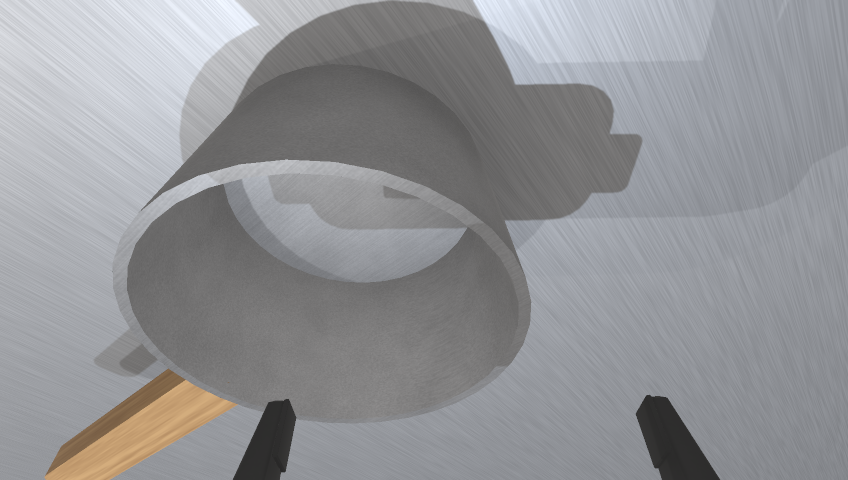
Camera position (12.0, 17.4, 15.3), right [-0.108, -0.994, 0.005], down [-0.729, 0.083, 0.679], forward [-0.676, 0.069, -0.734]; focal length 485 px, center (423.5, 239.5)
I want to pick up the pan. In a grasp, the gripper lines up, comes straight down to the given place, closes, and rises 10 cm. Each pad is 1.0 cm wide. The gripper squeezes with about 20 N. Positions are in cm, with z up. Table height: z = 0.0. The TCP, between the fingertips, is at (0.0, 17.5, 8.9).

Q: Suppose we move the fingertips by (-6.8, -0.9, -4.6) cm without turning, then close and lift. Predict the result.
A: The fingers miss it, and close on air.

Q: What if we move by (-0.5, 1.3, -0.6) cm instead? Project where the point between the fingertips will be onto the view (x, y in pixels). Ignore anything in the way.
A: (418, 399)

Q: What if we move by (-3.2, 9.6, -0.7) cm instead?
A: (181, 451)

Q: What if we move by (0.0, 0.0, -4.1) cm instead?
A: (457, 290)

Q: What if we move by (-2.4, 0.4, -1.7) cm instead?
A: (453, 394)
